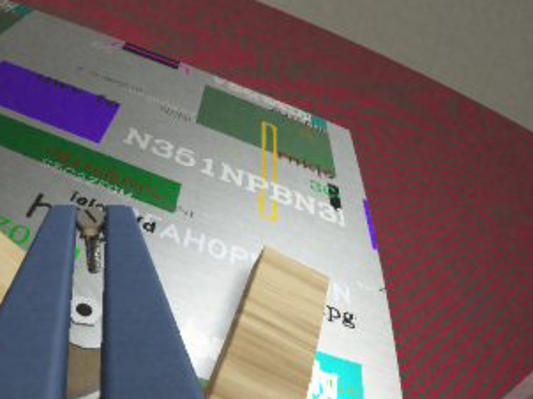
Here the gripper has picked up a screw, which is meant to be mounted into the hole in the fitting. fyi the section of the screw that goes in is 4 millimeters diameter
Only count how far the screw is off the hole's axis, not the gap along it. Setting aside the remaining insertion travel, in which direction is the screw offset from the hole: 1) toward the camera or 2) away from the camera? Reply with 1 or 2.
1
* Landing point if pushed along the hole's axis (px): (76, 315)
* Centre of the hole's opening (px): (84, 309)
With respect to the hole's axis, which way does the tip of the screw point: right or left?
Right
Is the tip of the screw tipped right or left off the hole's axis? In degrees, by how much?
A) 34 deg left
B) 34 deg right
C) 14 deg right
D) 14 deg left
C
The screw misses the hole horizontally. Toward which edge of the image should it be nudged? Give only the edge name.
right
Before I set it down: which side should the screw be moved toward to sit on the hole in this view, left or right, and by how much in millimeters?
Right, 1.5 millimeters
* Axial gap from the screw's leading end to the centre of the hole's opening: 22.2 mm
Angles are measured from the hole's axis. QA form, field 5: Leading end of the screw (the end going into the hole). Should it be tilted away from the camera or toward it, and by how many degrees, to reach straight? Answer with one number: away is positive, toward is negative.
-10°
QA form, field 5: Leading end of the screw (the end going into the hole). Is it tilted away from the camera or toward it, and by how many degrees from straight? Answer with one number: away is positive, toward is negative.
10°
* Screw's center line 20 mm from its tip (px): (90, 221)
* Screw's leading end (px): (94, 268)
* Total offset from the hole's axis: 3.4 mm
